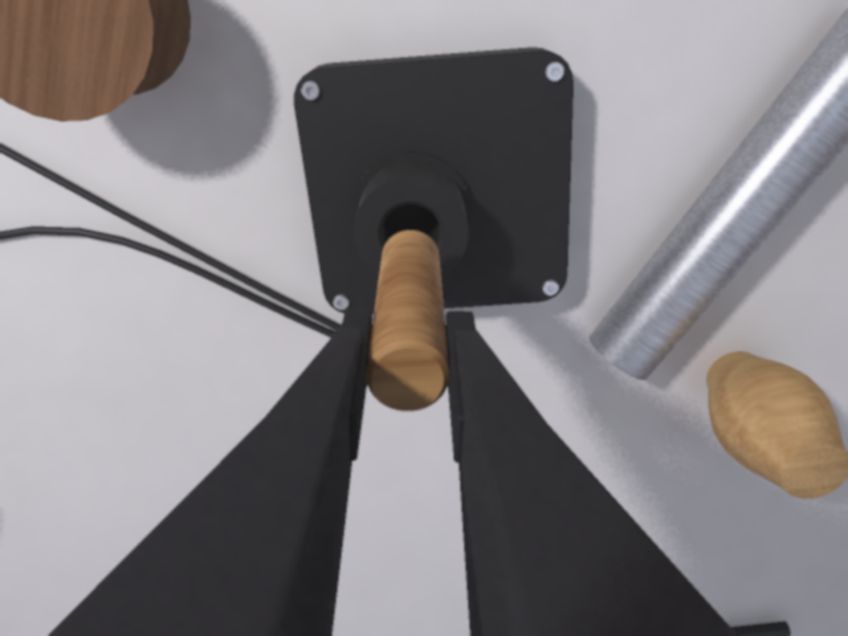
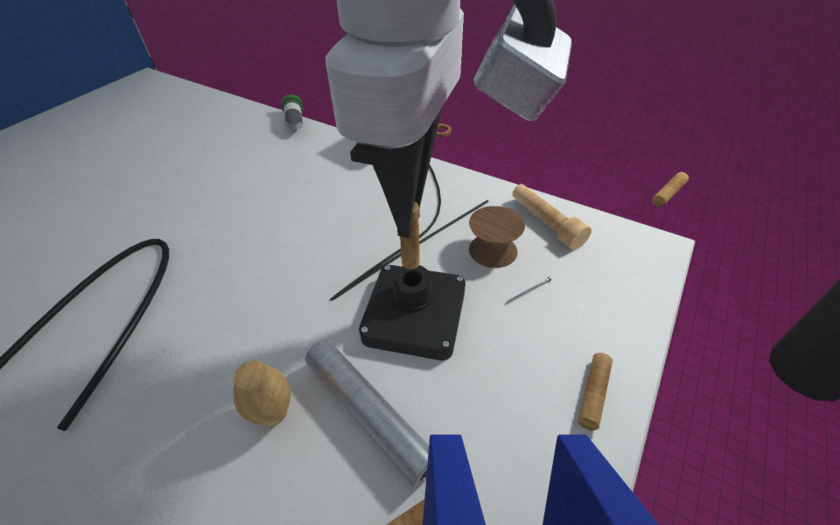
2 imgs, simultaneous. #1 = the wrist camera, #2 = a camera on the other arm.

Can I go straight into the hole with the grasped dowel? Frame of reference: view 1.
Yes. It's lined up and straight, so push it straight in.
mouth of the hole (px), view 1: [411, 233]
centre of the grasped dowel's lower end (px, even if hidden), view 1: [410, 256]
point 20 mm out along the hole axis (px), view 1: [410, 261]
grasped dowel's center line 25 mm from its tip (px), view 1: [409, 299]
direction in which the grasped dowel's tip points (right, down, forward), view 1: [-0.01, -0.44, 0.90]
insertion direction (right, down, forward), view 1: [-0.01, -0.45, 0.89]
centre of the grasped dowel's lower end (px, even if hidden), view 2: [410, 263]
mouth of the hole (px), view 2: [411, 277]
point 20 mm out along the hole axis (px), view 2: [410, 260]
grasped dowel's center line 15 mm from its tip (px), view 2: [410, 249]
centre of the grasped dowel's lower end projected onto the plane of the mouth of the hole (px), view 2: [411, 277]
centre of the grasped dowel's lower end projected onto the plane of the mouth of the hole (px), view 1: [411, 233]
